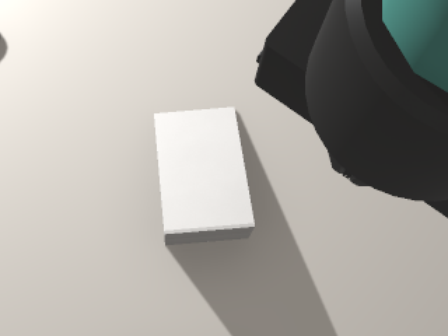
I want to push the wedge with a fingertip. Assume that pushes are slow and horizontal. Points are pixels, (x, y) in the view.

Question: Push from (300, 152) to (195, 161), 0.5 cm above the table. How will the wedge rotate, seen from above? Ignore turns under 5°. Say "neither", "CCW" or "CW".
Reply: CCW
